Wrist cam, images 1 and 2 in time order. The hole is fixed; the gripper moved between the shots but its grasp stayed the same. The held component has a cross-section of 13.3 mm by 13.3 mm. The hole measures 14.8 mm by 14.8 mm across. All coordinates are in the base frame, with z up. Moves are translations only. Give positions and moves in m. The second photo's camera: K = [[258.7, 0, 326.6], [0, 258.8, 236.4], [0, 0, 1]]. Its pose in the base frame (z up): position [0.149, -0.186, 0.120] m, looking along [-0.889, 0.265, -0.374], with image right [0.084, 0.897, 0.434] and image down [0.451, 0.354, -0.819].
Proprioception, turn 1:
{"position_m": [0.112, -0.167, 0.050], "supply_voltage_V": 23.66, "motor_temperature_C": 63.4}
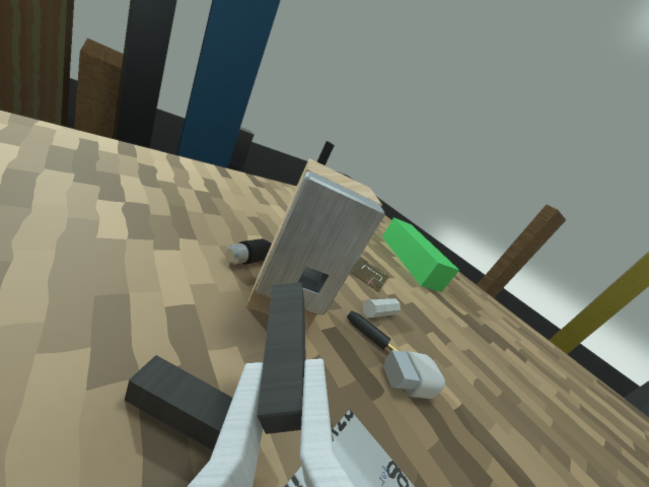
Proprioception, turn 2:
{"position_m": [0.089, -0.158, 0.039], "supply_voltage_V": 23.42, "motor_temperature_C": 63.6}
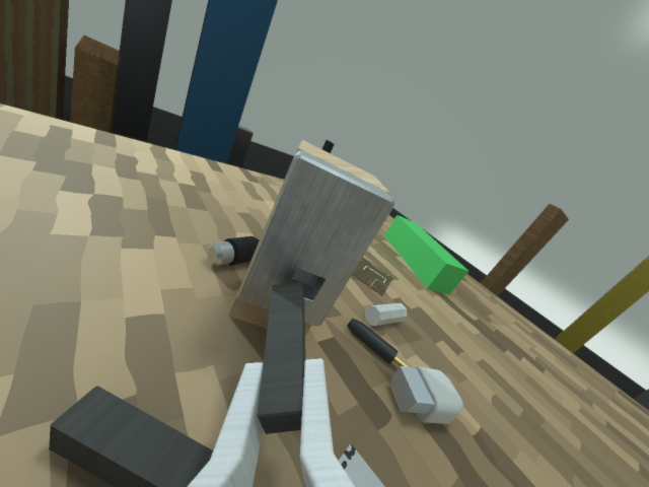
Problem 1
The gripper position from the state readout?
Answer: [0.089, -0.158, 0.039]
